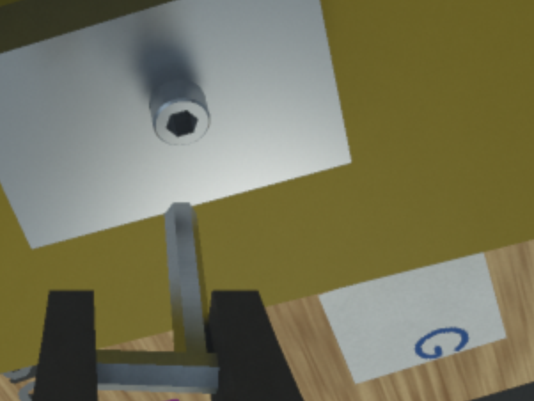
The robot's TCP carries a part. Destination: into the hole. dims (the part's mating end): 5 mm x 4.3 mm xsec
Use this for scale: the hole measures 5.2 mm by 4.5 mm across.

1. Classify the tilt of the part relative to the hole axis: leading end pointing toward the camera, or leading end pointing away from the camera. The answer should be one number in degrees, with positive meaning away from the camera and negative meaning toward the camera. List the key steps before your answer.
If it were straight, the part would be seen about 41° from end-on
It's seen about 34° from end-on
Its tail end leans 41 - 34 = 7° toward the camera, so its leading end points away from the camera
Answer: 7

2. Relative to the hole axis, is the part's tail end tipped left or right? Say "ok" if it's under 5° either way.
ok

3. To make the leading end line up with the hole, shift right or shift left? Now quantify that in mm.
Right, 3.1 mm

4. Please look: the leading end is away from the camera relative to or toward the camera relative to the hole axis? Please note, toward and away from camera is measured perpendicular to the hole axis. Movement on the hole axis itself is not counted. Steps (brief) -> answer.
Leading end at [180, 213], hole at [182, 123]
Gap along the axis ≈ 8.0 mm
Pushed straight in, it lands at [174, 180]
Its miss has a component of 54.4 px away from the camera
Scale that way ≈ 5.09 px/mm
Offset = 54.4 / 5.09 = 10.7 mm
Answer: Away

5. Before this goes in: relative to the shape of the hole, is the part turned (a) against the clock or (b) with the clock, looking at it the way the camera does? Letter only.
b

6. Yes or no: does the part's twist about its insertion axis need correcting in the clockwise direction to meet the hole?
No

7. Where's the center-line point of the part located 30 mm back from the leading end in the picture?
[193, 343]

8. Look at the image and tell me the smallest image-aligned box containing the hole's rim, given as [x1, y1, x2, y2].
[166, 110, 198, 136]

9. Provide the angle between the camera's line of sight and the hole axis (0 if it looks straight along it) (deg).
36°

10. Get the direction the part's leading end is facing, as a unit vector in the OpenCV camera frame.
[0.05, -0.50, 0.87]

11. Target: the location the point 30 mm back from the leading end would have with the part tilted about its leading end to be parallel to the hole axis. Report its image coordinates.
[210, 362]

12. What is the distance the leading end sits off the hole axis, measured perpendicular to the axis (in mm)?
11.1 mm
